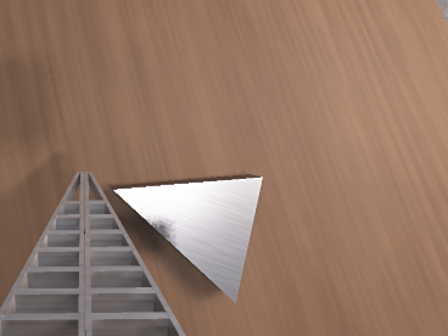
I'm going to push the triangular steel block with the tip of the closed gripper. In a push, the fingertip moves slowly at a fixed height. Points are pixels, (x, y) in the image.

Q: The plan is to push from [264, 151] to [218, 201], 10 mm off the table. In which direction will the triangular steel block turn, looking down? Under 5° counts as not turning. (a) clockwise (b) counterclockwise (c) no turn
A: a
